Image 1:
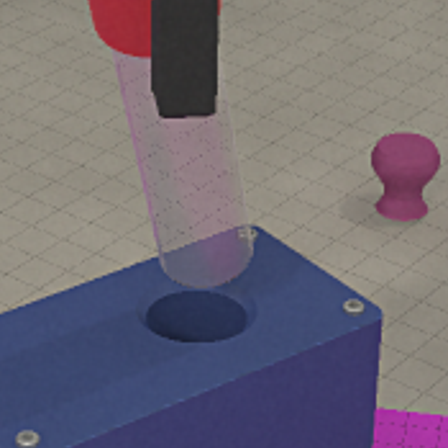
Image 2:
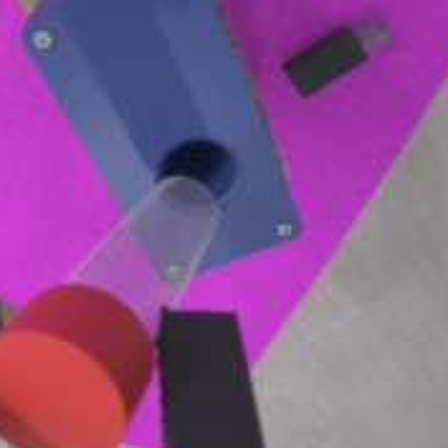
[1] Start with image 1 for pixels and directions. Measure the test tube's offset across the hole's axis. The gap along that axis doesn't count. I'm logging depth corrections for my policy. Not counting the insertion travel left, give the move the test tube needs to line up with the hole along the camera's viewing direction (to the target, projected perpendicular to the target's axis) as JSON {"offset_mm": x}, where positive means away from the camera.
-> {"offset_mm": 6.1}
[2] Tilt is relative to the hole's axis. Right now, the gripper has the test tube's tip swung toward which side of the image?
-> Right
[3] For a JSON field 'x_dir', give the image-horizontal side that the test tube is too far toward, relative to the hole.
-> right
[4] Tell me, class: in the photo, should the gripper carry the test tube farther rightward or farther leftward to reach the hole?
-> It should carry it farther leftward.
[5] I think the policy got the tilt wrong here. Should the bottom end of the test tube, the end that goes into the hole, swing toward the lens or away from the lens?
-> toward
